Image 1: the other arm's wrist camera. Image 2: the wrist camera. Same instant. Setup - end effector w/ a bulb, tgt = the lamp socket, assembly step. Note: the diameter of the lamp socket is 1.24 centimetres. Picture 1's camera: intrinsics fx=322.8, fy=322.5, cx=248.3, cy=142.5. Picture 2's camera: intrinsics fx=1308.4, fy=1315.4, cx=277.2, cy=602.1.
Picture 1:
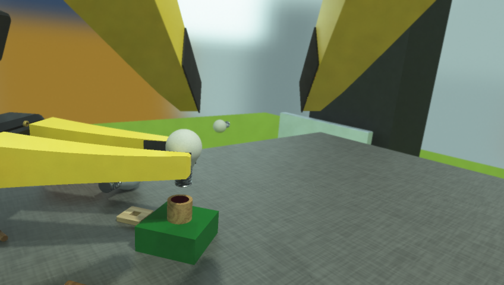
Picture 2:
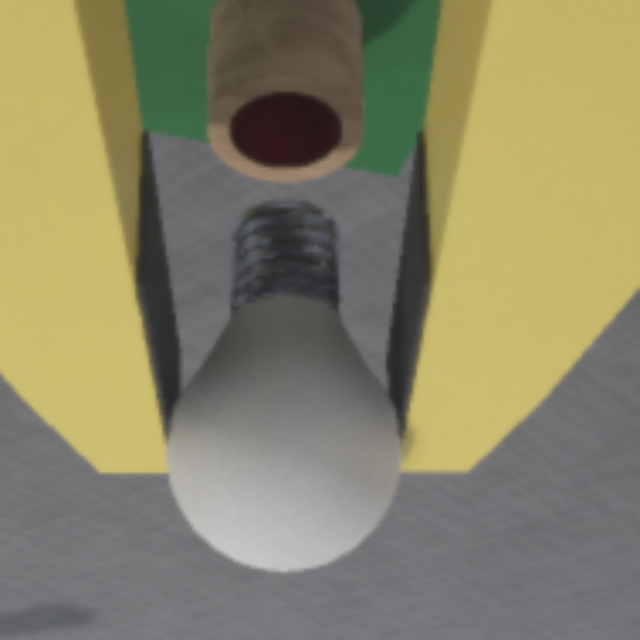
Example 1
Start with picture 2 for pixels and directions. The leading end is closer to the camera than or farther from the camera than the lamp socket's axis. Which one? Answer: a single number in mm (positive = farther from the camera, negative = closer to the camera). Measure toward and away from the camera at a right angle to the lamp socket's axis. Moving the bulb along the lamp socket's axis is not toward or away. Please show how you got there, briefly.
Picture 2: leading end at [285, 231], lamp socket at [285, 131]
Picture 1: leading end at [183, 184], lamp socket at [180, 199]
Let g be the gap along the axis, d the offset away from picture 2's camera, and s the offset to the right in picture 2
s ≈ 0.0 mm
In picture 2 it looks 10.0 mm out along the axis: 0.77 g + 0.63 d = 10.0
In picture 1 it looks 2.0 mm across the axis (right is positive): 0.98 d + 0.18 s = 2.0
Solving: g = 11.3 mm, d = 2.0 mm
Answer: 2.0
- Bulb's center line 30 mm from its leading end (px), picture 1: [184, 141]
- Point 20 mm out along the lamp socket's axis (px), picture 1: [180, 171]
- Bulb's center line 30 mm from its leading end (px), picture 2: [283, 486]
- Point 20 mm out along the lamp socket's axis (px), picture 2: [286, 291]
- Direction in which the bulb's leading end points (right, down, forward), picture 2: [0.01, -0.94, 0.34]
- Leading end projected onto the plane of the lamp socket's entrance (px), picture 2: [285, 144]
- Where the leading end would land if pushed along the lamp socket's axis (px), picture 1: [182, 199]
